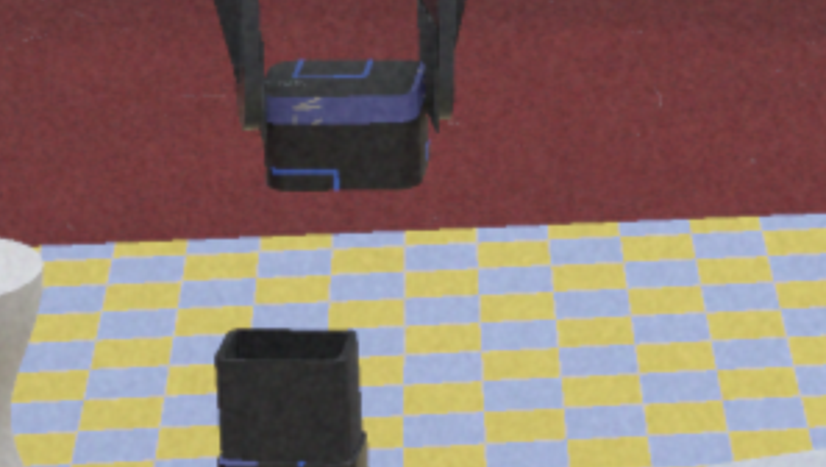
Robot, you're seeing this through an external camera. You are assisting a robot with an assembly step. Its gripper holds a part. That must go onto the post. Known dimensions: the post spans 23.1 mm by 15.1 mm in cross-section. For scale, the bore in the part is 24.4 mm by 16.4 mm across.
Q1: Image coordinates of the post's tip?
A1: [286, 345]
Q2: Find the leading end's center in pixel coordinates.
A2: [348, 171]
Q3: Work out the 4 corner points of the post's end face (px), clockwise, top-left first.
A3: [229, 327], [359, 329], [345, 362], [211, 360]
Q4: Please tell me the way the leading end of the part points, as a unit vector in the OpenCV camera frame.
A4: [0.00, 0.93, 0.37]
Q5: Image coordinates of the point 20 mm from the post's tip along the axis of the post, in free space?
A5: [279, 238]
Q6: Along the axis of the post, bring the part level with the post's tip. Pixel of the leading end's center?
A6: [357, 331]
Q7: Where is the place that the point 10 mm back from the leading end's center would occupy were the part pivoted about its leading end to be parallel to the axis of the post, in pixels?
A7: [345, 117]
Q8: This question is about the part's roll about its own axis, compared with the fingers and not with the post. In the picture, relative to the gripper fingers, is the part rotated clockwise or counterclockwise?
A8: It's rotated clockwise.
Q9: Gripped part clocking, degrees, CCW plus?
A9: -14°
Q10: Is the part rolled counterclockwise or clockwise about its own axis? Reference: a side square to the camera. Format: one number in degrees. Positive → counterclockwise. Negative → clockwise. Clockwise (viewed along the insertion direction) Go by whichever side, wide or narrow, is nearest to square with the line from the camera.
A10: -9
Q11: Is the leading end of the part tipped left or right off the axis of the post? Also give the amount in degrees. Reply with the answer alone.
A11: 1 degree right
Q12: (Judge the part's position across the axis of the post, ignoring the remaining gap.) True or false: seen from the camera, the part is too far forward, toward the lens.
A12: False
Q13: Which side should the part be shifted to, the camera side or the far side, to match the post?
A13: The camera side, 4 mm.
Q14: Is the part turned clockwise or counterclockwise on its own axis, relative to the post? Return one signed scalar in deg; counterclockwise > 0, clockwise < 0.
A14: 2
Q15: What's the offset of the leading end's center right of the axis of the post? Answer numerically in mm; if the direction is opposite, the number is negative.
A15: 12
